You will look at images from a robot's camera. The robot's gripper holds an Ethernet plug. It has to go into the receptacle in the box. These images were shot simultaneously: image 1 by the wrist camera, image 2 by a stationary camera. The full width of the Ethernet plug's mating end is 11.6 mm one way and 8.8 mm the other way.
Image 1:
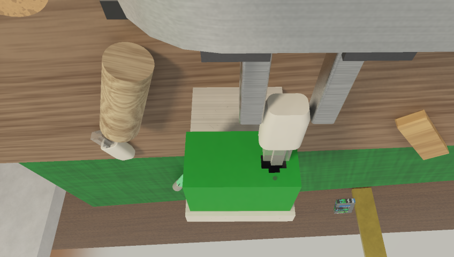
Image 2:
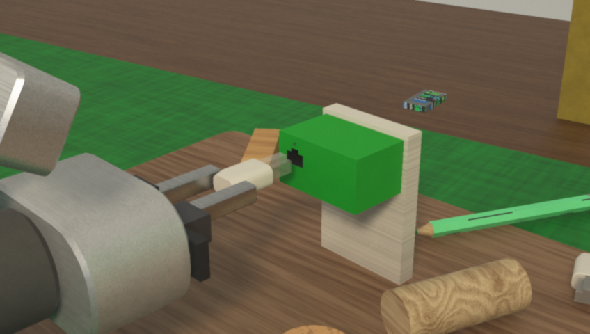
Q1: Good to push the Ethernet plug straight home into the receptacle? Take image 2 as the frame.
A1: Yes. It's lined up and straight, so slide it straight in.
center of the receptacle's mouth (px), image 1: (273, 161)
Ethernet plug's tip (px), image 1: (275, 154)
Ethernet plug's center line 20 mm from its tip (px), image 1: (280, 132)
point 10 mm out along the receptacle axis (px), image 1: (275, 152)
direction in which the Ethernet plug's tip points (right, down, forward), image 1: [0.01, 0.51, 0.86]
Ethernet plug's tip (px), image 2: (283, 163)
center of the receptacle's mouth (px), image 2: (294, 158)
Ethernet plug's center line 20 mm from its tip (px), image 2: (254, 174)
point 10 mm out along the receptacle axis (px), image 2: (280, 164)
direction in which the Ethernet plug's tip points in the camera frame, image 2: [0.72, -0.29, 0.63]
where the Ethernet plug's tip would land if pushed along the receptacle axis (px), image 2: (294, 158)
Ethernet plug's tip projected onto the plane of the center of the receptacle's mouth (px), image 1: (273, 161)
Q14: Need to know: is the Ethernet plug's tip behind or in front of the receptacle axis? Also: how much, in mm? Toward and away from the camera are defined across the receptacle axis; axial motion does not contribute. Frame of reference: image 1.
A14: 0 mm
